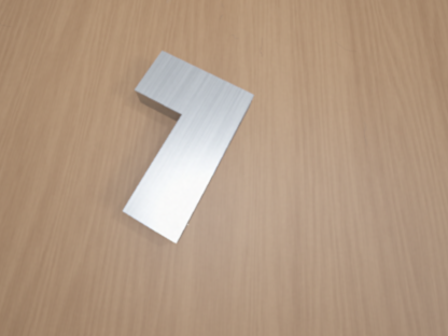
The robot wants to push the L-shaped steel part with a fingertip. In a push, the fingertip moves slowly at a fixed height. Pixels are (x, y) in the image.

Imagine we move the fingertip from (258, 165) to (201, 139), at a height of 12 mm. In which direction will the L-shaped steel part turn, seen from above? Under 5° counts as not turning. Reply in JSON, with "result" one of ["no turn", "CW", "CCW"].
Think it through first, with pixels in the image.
In the image, it goes mostly left.
The center of mass is at (188, 134).
The push's line passes through the center of mass.
Pushing left, through the center of mass, slides it with almost no turn.
Answer: {"result": "no turn"}
